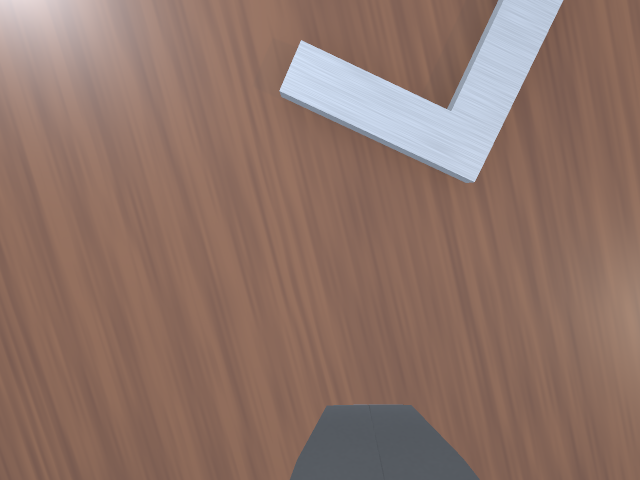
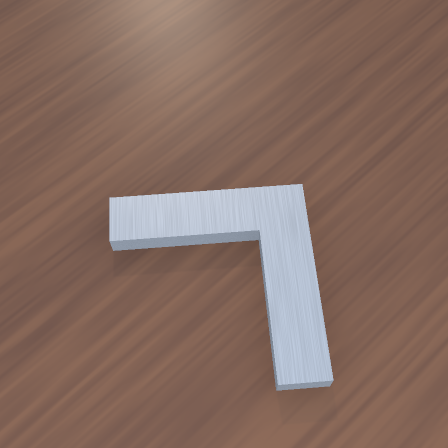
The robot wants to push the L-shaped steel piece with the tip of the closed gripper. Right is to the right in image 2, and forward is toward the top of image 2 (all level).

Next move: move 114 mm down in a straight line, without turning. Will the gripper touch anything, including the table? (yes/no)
no
